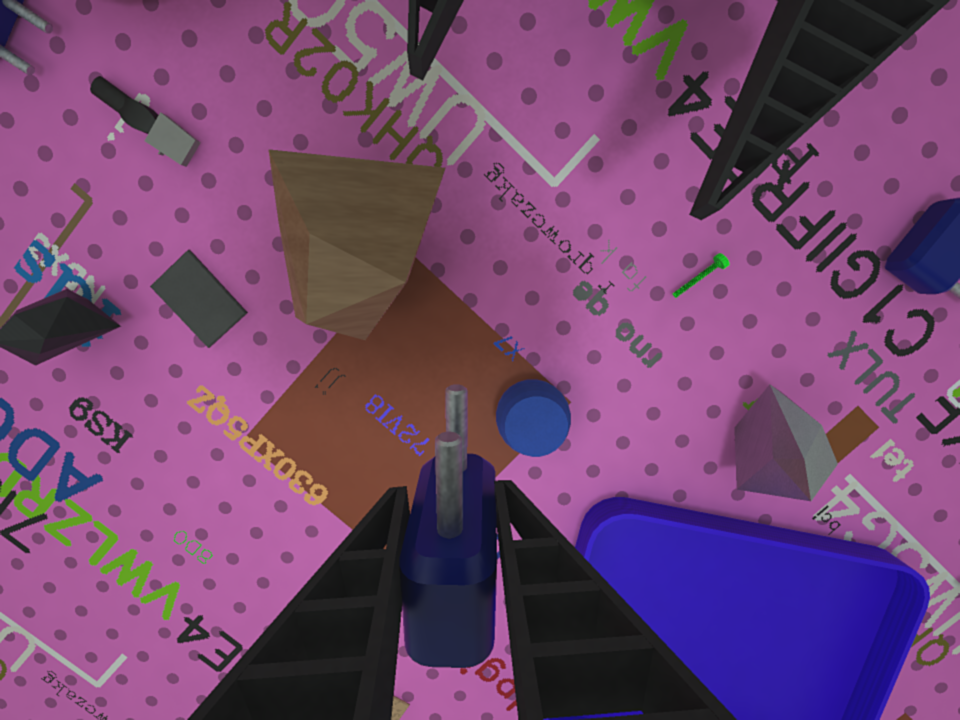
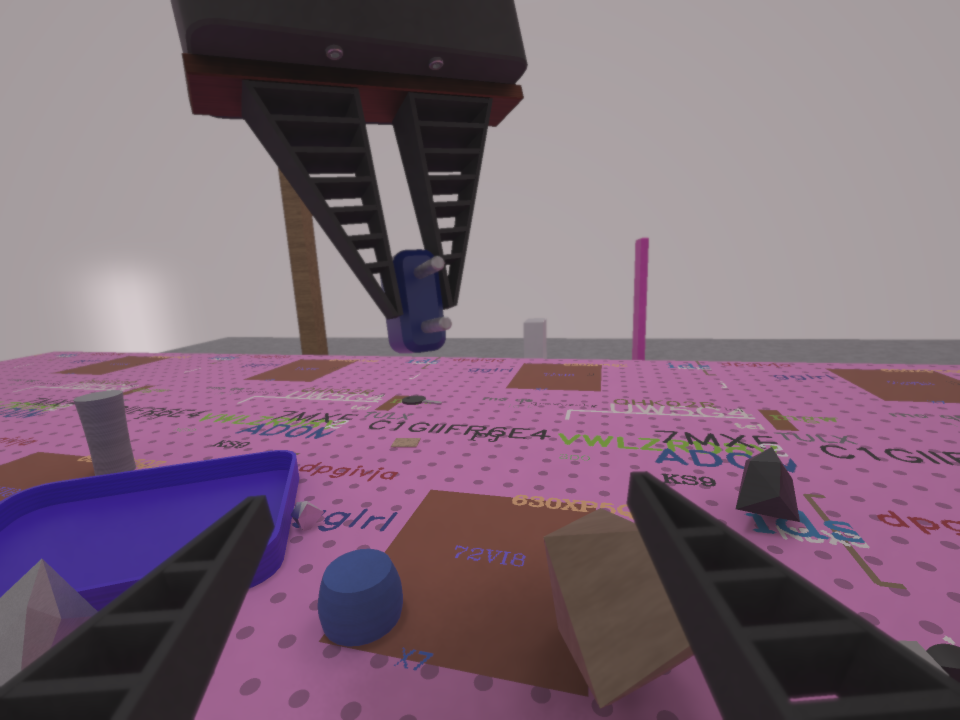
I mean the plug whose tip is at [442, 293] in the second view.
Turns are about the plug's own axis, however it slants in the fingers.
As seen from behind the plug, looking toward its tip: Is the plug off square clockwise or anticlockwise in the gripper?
anticlockwise

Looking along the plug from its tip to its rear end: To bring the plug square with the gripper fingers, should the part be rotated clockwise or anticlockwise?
anticlockwise

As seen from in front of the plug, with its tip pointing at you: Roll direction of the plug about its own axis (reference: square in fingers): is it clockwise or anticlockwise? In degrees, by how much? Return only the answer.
clockwise, 4°
